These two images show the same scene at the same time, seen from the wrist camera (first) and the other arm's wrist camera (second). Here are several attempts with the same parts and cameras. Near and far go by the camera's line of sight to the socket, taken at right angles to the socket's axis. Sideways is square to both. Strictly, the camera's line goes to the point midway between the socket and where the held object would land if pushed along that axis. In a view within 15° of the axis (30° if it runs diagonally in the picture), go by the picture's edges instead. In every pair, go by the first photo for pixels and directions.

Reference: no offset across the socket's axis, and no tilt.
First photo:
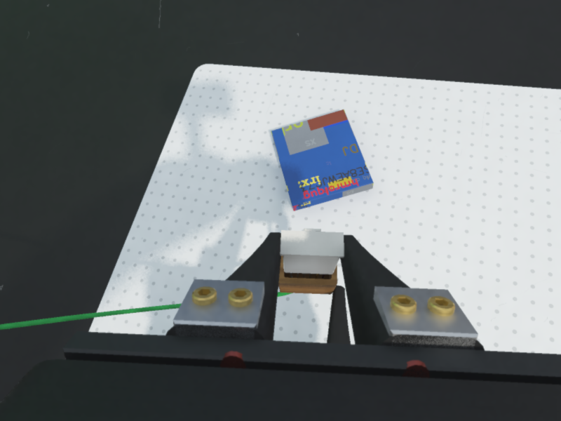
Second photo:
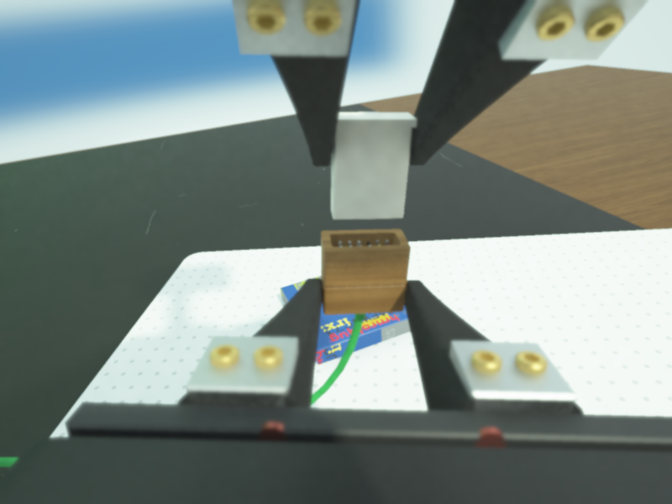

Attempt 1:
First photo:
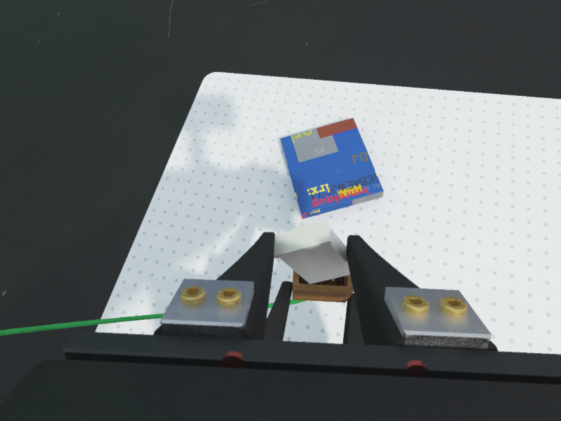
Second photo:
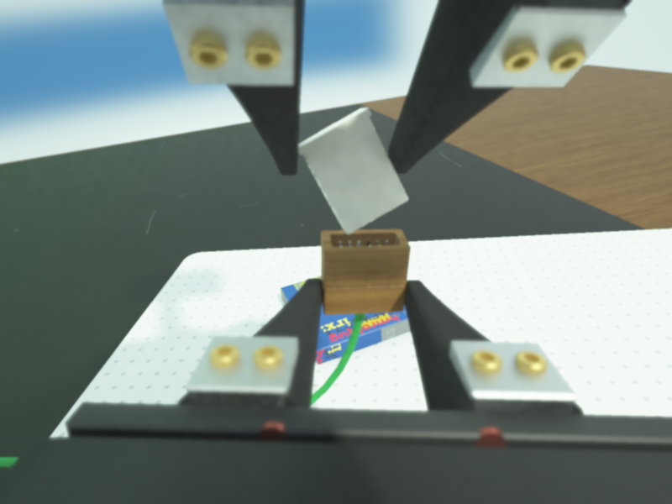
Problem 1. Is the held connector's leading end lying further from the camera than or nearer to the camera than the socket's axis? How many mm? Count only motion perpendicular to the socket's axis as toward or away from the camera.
further, 1.0 mm
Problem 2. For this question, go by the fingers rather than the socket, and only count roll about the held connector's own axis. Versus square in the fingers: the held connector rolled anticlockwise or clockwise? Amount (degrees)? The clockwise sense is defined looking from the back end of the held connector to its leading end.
anticlockwise, 3°
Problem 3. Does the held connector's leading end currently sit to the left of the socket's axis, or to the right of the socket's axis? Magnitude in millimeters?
right, 2.6 mm
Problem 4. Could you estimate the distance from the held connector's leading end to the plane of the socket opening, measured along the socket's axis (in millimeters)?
8.3 mm
